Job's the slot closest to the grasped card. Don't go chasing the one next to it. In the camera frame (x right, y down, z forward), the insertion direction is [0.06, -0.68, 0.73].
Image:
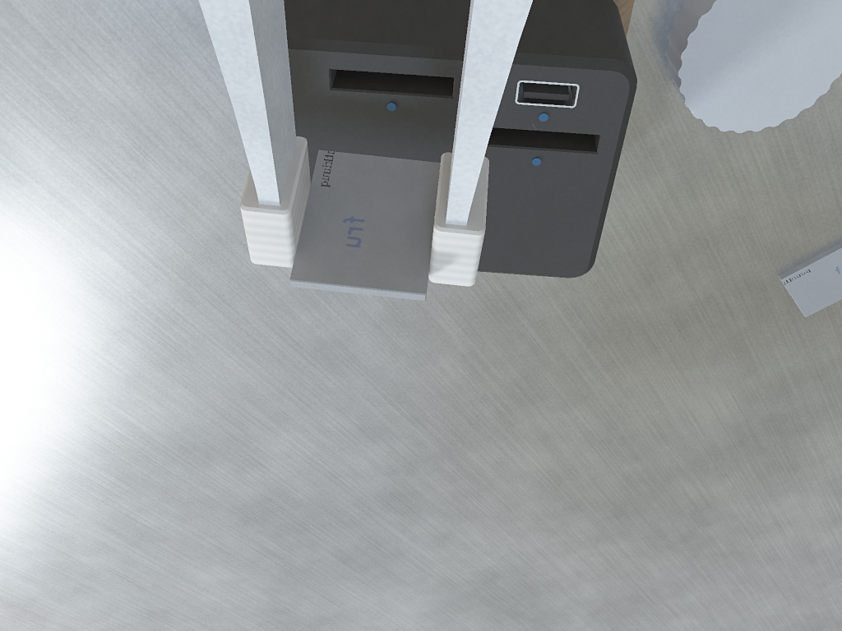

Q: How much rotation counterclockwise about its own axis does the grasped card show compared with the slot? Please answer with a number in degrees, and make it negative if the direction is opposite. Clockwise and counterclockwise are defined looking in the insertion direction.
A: -2

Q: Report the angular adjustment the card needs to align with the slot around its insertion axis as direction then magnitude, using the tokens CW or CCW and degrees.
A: CCW 2

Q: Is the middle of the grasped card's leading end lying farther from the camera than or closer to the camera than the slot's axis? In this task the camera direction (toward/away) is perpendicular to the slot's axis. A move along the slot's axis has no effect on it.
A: Farther

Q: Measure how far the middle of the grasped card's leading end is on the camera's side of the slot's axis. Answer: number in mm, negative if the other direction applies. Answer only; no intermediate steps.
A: -4.7

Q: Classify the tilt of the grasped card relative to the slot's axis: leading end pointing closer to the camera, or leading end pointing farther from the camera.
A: Closer

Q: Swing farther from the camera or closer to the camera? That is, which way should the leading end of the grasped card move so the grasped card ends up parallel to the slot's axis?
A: Farther
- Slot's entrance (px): (391, 83)
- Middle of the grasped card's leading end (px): (379, 159)
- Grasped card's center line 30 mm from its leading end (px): (359, 281)
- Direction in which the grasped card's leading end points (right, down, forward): [0.09, -0.83, 0.55]
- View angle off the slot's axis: 28°
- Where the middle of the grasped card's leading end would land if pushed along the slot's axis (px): (390, 103)
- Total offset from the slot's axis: 4.7 mm
